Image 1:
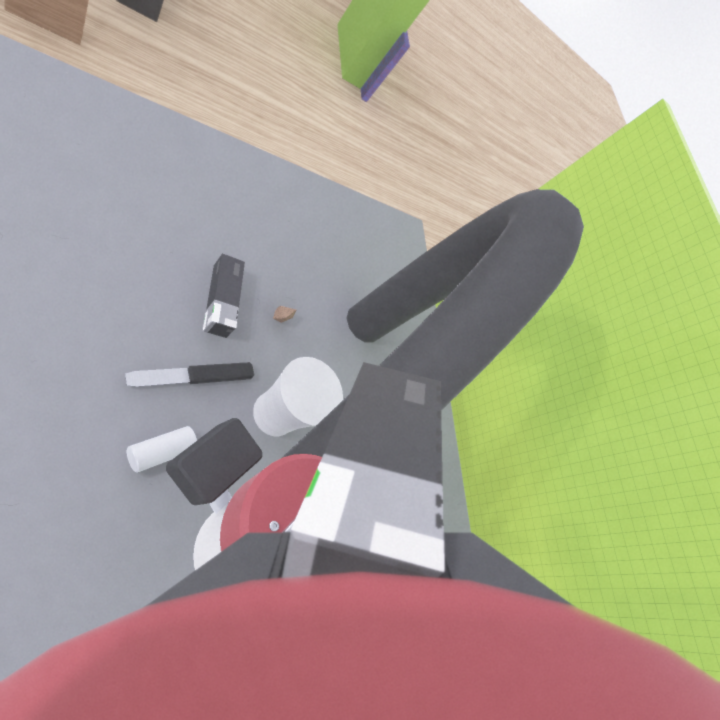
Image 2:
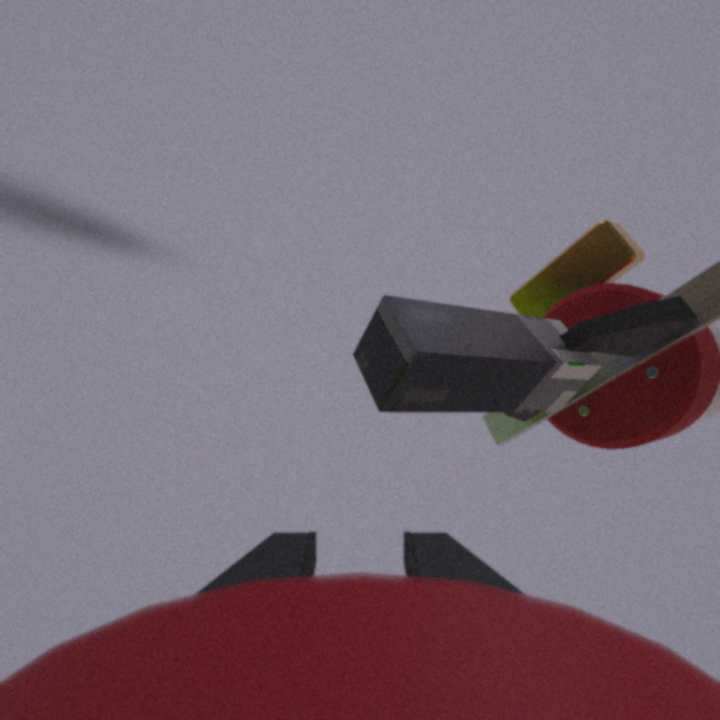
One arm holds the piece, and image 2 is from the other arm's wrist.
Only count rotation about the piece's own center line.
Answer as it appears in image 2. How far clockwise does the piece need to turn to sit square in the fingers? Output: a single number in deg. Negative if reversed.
12
